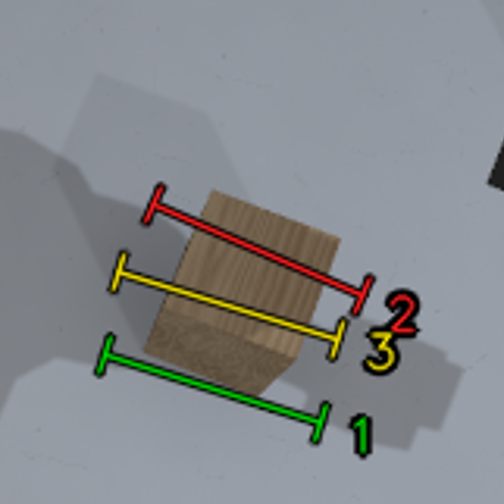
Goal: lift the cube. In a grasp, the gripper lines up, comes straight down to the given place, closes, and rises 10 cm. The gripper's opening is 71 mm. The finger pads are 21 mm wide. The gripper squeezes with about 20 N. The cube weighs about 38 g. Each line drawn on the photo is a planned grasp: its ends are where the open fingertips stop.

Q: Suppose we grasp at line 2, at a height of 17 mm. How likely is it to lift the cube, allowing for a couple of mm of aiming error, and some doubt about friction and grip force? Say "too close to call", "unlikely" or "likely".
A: likely
